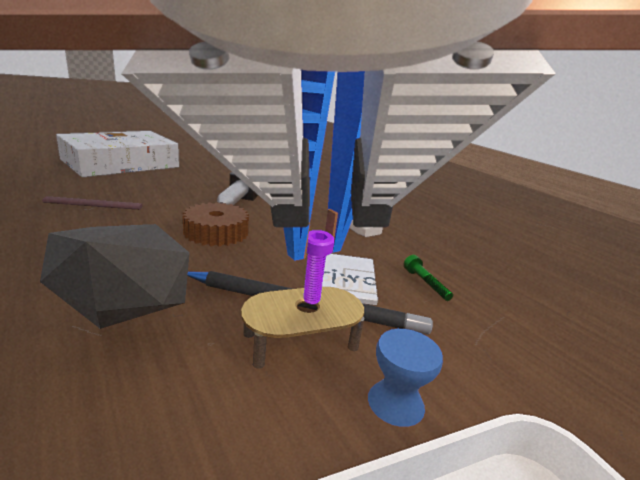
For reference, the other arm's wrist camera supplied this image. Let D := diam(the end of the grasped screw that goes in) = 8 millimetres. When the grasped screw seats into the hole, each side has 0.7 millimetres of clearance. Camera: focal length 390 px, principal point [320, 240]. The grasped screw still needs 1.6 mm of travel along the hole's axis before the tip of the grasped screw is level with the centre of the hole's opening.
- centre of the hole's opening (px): [307, 305]
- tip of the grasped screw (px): [311, 298]
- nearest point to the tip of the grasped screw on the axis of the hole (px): [307, 302]
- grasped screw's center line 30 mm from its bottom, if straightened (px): [319, 238]
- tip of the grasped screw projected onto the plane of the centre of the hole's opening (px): [311, 301]
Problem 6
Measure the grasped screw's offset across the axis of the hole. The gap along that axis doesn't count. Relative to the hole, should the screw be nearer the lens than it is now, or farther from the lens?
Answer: Nearer
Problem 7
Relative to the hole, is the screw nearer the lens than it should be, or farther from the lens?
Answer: Farther
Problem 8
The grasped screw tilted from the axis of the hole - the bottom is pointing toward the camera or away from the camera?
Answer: away
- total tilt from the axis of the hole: 4 degrees
